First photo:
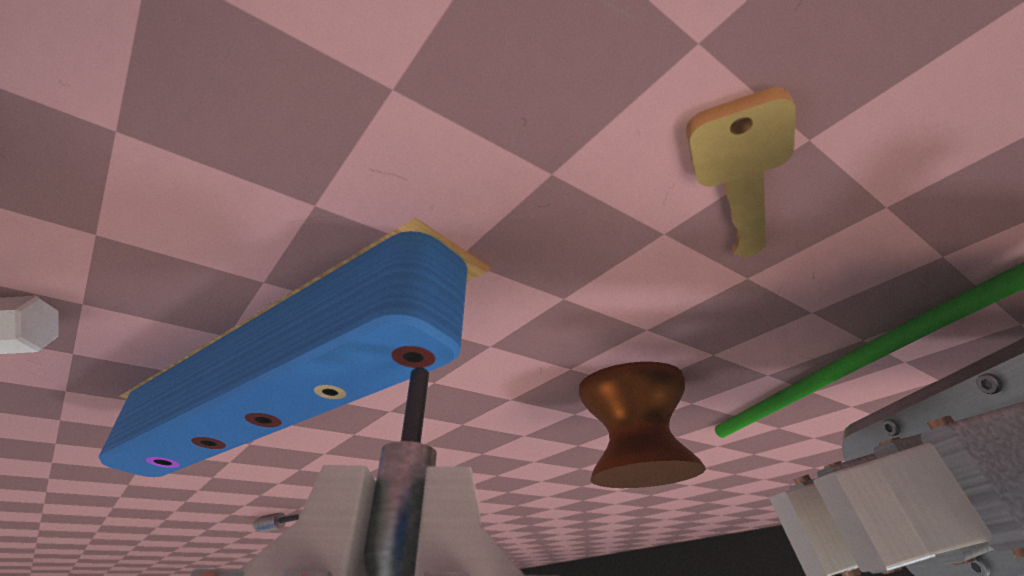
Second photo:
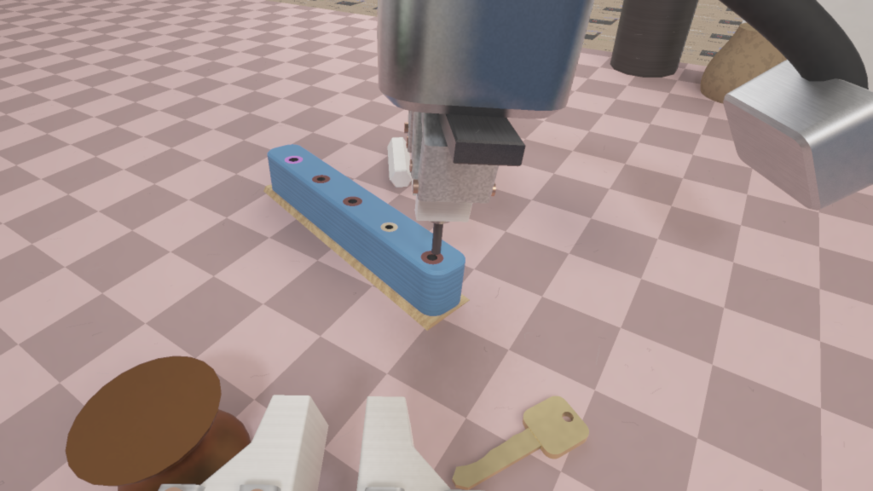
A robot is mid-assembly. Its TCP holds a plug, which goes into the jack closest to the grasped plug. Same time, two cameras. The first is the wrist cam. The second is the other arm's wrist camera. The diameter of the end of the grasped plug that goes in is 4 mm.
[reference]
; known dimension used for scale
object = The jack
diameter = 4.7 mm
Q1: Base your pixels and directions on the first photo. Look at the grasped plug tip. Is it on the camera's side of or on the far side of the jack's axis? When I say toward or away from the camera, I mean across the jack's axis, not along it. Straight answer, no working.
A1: Camera's side
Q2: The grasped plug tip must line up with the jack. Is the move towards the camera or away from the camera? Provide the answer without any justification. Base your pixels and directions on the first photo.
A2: Away
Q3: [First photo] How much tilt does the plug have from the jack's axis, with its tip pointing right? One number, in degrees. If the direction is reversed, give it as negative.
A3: 0
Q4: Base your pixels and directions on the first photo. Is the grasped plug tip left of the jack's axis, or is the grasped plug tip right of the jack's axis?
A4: Right
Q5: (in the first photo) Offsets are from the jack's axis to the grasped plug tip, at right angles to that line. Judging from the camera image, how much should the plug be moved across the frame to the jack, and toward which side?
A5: 1.9 mm toward the left
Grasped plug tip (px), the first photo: (420, 370)
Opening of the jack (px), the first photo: (413, 357)
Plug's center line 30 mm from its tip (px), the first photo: (400, 515)
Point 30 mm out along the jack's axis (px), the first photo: (393, 495)
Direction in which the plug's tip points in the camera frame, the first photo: [0.02, -0.79, 0.61]
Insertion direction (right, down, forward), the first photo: [0.02, -0.79, 0.61]
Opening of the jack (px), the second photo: (432, 257)
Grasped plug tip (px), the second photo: (436, 253)
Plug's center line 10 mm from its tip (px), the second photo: (437, 233)
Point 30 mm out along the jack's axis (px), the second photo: (437, 196)
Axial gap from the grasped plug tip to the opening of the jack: 3.9 mm
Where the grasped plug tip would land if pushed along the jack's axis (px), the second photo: (435, 260)
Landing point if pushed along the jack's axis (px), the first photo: (422, 354)
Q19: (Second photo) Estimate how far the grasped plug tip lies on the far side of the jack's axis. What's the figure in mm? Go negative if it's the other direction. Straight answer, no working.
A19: -2.0
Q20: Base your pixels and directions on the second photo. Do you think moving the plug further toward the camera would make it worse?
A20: Yes
